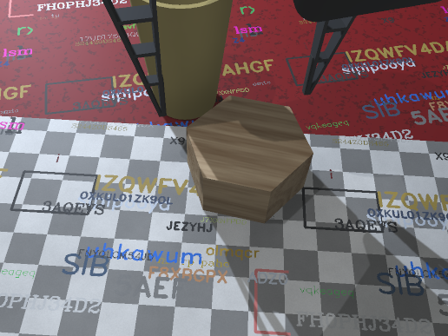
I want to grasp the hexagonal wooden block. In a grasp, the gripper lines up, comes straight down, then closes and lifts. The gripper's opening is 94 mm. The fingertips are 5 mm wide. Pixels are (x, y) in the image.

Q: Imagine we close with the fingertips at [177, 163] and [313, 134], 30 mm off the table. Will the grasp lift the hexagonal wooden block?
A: Yes.
